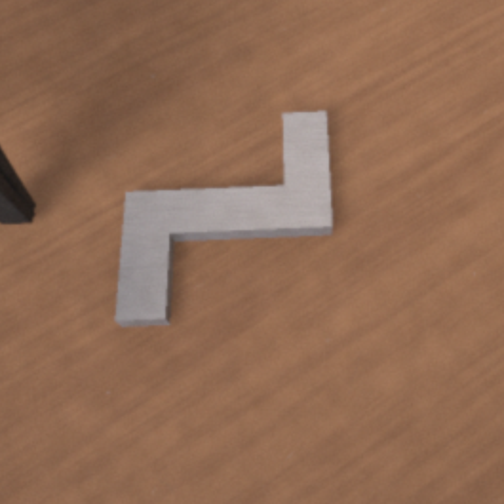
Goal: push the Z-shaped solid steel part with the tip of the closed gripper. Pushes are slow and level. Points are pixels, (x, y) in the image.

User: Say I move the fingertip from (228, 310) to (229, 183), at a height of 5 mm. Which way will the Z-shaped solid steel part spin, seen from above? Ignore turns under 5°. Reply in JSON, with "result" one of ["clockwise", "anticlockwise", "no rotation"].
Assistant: {"result": "no rotation"}
